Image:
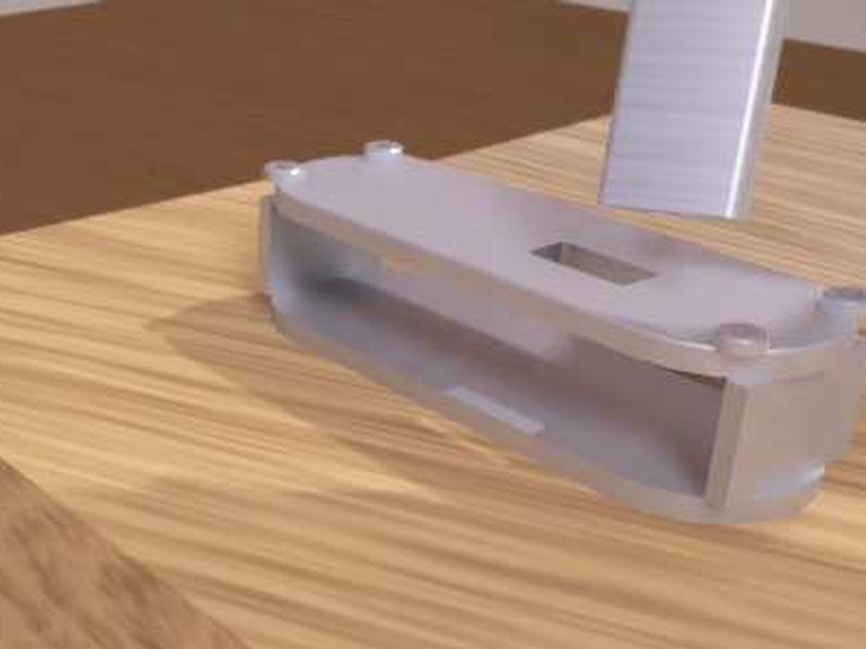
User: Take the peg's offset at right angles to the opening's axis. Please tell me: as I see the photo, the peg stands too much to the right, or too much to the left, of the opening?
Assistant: Too much to the right
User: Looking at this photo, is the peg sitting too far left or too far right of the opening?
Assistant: It's sitting too far right.
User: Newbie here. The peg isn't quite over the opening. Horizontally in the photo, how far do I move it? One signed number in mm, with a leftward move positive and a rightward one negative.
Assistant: +8.6 mm
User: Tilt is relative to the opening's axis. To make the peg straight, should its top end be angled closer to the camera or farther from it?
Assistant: It should be angled closer to the camera.
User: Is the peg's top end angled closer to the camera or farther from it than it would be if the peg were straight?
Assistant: It's angled farther from the camera.
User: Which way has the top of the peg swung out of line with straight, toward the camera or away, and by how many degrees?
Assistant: Away from the camera, 19°
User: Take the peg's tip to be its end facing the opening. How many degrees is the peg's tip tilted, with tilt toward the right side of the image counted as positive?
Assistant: -2°
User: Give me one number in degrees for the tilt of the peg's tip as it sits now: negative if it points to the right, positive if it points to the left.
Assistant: +2°
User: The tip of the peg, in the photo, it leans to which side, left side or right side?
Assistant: left
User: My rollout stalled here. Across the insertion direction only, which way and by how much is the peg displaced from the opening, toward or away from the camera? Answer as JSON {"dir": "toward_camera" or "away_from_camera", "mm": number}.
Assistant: {"dir": "toward_camera", "mm": 16.4}
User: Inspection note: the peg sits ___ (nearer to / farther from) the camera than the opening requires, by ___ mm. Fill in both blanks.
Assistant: Nearer to, 16.4 mm
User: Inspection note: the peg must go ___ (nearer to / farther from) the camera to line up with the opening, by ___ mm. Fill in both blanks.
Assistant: Farther from, 16.4 mm
